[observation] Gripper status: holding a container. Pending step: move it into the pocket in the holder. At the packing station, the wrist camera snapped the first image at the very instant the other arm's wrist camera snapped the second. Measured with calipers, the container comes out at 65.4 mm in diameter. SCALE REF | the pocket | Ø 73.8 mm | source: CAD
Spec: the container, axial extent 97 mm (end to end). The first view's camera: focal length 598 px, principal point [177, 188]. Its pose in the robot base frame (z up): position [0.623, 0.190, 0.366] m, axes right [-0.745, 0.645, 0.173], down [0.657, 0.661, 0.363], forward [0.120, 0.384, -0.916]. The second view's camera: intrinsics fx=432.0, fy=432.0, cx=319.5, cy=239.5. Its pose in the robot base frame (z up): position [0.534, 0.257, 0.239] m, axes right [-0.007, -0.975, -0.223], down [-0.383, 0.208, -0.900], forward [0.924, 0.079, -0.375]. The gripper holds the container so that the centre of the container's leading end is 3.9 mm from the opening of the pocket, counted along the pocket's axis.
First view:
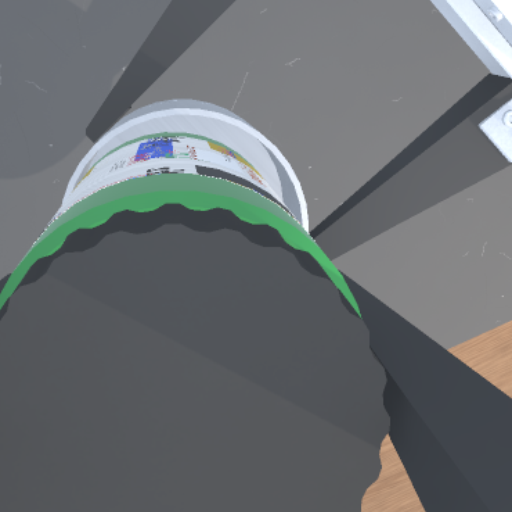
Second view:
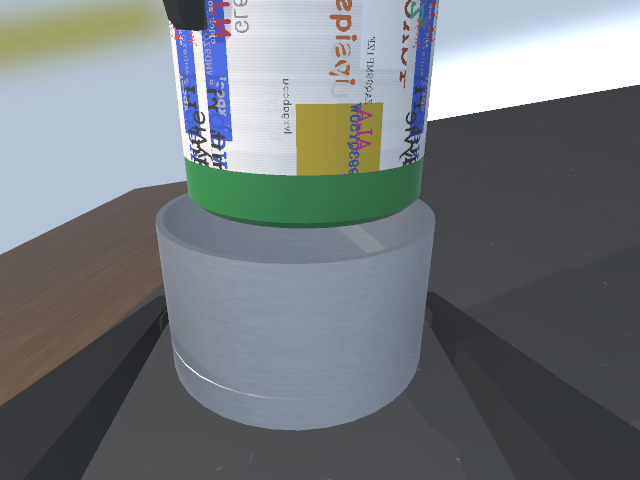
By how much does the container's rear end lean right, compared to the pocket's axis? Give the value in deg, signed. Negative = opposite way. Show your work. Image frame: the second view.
Leading end at [305, 191]
30 mm back along its center line: [304, 82]
If it were straight, that would be at [305, 82]
The difference has a component of 0.5 px left
At about 3.76 px/mm, that's 0.5 / 3.76 = 0.1 mm
Its rear end leans asin(0.1 / 30) = 0° that way
=> 0
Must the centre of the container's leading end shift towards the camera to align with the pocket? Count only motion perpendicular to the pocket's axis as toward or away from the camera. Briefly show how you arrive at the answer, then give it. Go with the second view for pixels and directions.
The second view: leading end at [305, 191], pocket at [297, 207]
The first view: leading end at [172, 238], pocket at [184, 233]
Let g be the gap along the axis, d the offset away from the second view's camera, and s the offset to the right in the second view
s ≈ 2.2 mm
In the second view it looks 4.6 mm out along the axis: 0.95 g + 0.3 d = 4.6
In the first view it looks -3.6 mm across the axis (right is positive): -0.77 d - 0.64 s = -3.6
Solving: g = 3.9 mm, d = 2.8 mm
=> Yes
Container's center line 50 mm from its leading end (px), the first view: [174, 303]
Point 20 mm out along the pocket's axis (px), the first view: [185, 254]
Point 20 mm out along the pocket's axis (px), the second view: [297, 137]
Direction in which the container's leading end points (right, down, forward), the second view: [-0.01, 0.93, 0.38]
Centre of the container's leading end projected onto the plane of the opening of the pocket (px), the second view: [305, 204]
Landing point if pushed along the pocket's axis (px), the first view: [172, 235]
